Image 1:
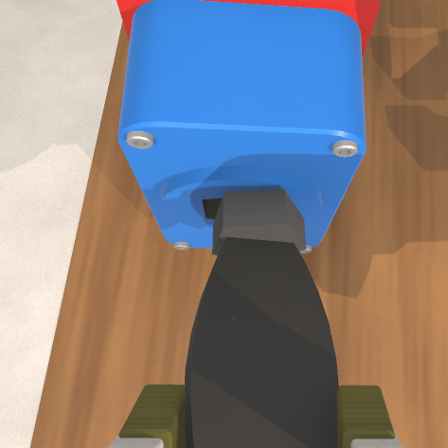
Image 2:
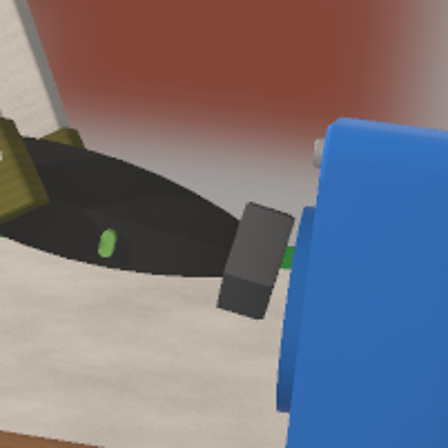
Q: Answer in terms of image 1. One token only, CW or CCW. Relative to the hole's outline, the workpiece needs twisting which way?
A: CCW
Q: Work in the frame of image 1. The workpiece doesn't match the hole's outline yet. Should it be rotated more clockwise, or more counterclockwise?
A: It should be rotated more counterclockwise.
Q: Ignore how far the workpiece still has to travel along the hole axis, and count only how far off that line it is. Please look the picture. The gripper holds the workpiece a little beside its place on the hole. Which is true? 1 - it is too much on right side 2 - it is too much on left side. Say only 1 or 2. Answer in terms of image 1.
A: 1
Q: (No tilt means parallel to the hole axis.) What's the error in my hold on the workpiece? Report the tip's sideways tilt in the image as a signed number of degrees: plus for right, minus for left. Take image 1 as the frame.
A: -2°
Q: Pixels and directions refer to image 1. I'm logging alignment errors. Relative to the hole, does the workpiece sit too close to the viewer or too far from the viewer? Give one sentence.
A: It sits too close to the viewer.
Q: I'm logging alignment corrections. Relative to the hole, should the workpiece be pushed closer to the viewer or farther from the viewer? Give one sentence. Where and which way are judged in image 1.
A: It should be pushed farther from the viewer.
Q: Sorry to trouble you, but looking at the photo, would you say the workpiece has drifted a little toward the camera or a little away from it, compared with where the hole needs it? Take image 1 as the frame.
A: toward
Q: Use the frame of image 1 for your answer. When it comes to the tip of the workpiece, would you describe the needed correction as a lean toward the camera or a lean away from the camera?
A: Toward
